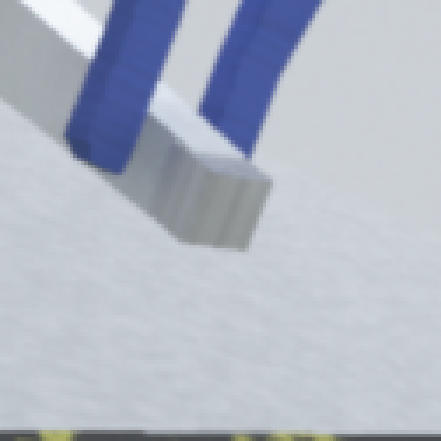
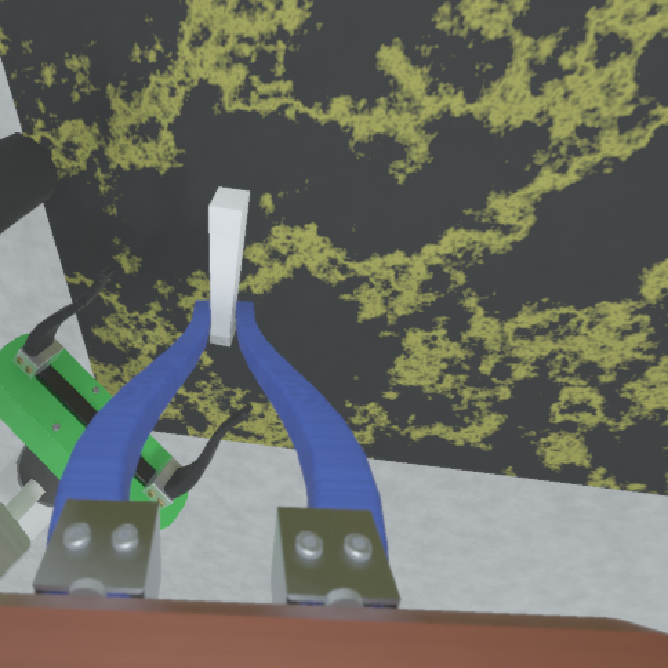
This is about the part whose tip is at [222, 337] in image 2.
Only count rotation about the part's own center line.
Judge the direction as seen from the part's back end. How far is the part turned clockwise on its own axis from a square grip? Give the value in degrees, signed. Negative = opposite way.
12
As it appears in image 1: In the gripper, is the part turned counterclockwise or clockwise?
counterclockwise
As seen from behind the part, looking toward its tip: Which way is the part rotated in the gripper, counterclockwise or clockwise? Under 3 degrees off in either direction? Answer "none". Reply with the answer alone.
clockwise
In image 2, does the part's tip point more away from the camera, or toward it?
away
